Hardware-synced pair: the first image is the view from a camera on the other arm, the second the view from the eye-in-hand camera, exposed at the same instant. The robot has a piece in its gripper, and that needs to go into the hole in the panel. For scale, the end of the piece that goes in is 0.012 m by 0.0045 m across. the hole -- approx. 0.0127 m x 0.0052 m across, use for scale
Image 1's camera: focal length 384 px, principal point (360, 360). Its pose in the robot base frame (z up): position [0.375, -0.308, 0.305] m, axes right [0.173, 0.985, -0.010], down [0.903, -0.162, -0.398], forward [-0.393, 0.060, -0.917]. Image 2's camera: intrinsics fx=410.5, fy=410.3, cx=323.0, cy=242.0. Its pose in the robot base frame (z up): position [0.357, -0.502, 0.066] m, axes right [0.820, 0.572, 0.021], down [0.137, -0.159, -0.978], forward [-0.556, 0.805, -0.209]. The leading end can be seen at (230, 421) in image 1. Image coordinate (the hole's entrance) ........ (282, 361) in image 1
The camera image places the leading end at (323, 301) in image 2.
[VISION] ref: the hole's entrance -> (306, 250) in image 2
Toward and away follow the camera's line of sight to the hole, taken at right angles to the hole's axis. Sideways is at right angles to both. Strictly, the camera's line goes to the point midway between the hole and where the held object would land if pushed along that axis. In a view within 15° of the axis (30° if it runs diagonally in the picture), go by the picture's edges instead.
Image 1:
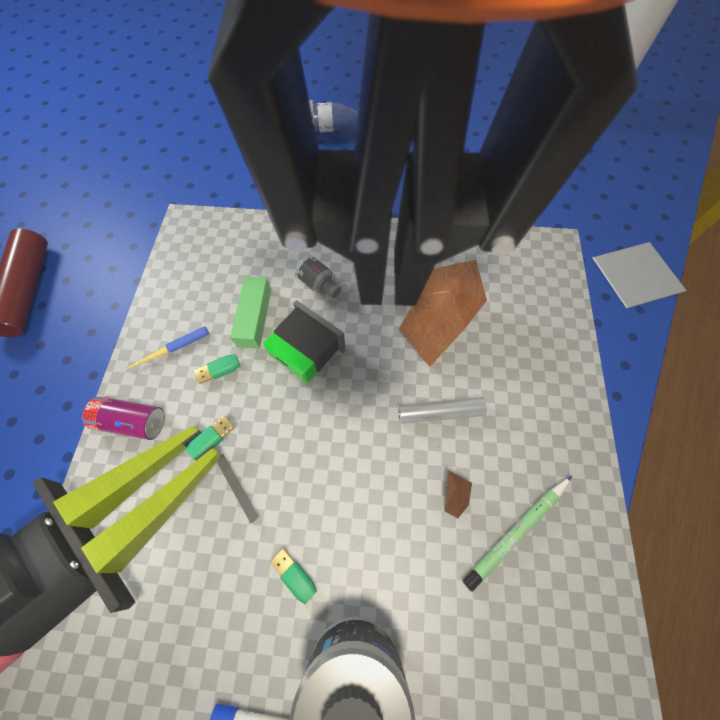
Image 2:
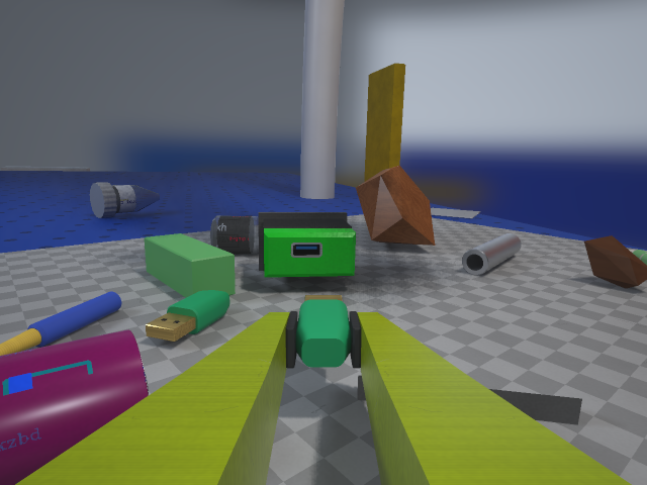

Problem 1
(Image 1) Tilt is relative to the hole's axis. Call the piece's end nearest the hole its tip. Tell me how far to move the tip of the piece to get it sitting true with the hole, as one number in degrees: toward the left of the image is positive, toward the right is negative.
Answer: 6.9°
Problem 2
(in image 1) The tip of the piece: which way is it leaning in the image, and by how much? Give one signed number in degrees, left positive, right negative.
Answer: -6.9°
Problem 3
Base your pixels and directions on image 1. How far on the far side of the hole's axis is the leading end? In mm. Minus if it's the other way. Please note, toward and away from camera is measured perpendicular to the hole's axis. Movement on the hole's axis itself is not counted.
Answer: 3
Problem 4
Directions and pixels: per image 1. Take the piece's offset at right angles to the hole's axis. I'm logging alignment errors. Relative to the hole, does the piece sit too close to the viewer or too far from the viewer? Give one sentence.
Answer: It sits too far from the viewer.
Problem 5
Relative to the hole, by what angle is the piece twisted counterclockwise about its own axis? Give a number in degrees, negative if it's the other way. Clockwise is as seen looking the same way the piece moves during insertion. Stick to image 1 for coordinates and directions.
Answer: 1.2
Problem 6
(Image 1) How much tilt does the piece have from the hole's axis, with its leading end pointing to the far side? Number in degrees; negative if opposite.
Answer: -3.1
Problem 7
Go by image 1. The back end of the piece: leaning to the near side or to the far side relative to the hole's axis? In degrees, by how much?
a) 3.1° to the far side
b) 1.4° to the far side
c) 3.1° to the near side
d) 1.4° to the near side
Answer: a
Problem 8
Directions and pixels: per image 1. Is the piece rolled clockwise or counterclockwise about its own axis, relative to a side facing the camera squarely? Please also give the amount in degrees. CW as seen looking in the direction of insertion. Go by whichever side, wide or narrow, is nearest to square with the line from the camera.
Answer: Can't tell exactly from this view: probably between 20.0° counterclockwise and 50.0° counterclockwise. A closer look or another angle would help.
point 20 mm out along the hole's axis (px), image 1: (265, 380)
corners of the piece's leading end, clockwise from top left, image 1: (224, 414), (226, 416), (235, 427), (233, 425)
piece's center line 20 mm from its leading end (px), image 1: (208, 439)
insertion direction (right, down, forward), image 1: [0.61, -0.73, 0.31]
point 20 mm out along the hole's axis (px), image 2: (311, 260)
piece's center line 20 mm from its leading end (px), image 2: (323, 326)
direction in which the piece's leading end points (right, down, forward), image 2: [0.00, -0.21, 0.98]
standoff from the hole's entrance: 60 mm
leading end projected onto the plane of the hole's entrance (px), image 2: (306, 256)
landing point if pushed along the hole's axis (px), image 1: (282, 363)
